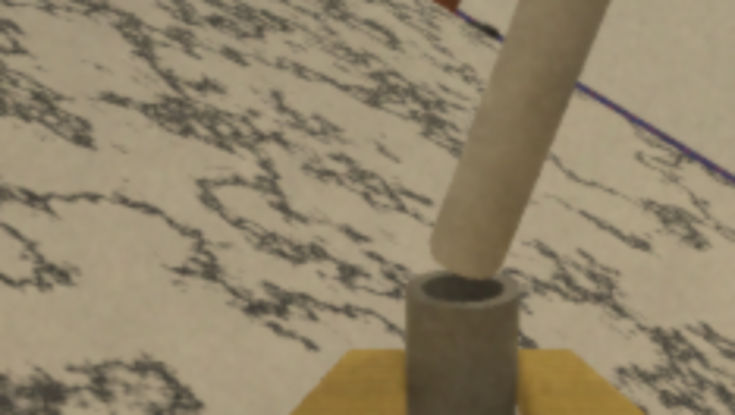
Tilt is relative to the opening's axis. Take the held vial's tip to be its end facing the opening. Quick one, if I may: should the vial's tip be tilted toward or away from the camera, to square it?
Toward

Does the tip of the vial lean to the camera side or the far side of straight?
It leans to the far side, by 10°.

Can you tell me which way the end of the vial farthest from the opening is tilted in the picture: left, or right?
Right
